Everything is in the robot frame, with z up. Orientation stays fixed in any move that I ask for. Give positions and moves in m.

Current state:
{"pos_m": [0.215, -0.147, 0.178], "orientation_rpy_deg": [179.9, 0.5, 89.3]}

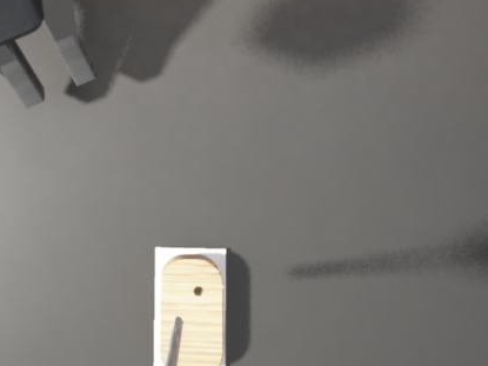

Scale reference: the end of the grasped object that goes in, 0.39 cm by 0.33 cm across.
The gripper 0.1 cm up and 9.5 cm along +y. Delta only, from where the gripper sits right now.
[0.000, 0.095, 0.001]
